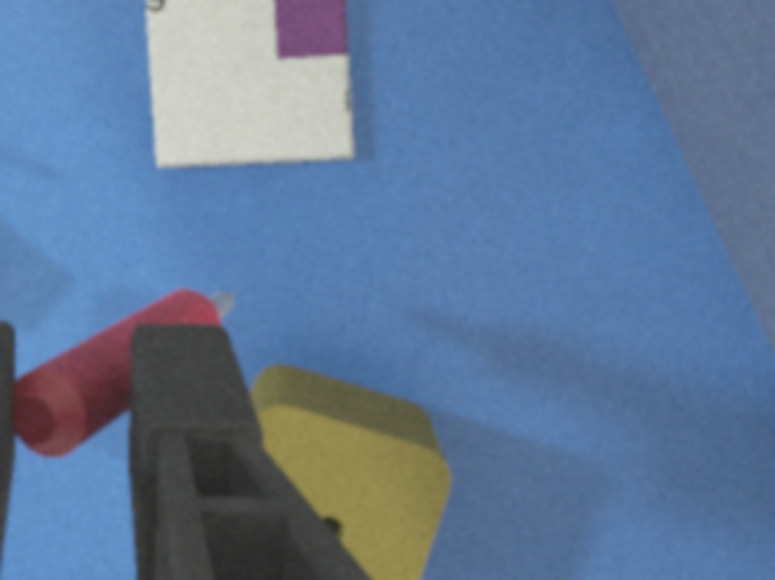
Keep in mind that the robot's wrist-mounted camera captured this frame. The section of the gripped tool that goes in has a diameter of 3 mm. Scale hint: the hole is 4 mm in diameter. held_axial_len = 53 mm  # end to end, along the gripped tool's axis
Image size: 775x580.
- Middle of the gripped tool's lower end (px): [234, 294]
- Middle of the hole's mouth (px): [329, 530]
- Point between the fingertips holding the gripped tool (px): [72, 397]
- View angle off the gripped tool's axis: 24 degrees
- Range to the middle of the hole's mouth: 16.2 cm

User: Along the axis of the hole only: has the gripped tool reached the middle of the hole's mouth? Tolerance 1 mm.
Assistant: Yes
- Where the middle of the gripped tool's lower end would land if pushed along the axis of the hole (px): [234, 294]

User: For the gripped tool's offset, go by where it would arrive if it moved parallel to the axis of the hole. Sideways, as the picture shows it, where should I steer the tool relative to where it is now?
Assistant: Further right

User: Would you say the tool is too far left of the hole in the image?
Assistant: Yes

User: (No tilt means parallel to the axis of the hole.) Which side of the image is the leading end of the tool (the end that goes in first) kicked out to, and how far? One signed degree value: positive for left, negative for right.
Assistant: -18°

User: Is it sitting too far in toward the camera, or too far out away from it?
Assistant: Too far in toward the camera
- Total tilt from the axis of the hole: 18 degrees
